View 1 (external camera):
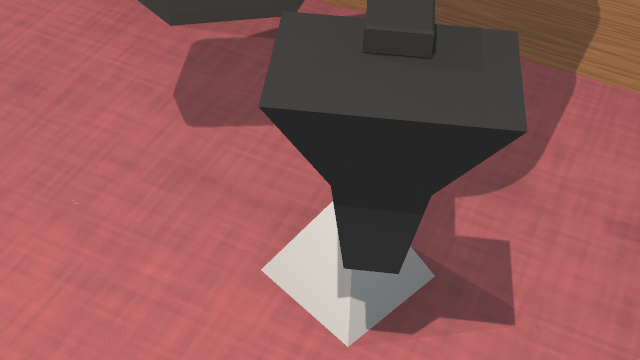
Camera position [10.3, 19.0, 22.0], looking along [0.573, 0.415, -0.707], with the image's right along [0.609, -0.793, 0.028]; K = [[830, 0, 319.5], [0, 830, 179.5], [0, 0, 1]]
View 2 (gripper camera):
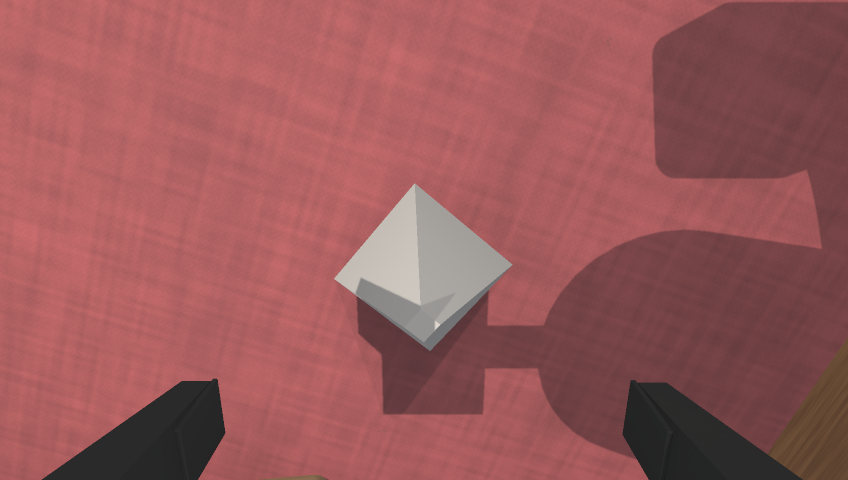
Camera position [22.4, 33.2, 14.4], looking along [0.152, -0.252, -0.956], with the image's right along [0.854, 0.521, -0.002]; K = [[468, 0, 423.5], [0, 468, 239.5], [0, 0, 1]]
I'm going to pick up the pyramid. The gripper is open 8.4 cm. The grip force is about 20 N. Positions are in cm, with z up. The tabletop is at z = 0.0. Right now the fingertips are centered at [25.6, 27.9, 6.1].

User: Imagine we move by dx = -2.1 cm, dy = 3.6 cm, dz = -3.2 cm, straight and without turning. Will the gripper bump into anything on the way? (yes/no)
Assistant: no

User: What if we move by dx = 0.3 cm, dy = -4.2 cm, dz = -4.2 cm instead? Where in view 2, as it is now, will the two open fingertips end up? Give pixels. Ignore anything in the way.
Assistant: [231, 421] and [496, 422]

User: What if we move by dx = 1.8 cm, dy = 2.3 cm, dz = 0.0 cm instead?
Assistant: [350, 360] and [768, 361]

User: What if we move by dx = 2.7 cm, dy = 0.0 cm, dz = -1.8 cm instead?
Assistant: [347, 406] and [678, 407]
